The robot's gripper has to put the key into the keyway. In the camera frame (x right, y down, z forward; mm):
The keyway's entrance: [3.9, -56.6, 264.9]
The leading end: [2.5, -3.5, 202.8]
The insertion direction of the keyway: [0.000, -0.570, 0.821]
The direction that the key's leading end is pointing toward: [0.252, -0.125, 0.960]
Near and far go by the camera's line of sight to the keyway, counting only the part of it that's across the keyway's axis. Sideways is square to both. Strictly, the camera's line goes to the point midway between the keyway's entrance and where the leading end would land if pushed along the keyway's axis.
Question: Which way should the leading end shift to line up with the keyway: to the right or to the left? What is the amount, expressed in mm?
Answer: Right, 1.7 mm
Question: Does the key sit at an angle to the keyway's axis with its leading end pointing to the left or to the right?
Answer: Right
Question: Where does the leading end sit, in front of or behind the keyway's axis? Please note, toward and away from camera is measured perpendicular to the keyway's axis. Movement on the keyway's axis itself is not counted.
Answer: Behind
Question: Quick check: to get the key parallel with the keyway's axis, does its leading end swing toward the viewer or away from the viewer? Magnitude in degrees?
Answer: Toward, 28°
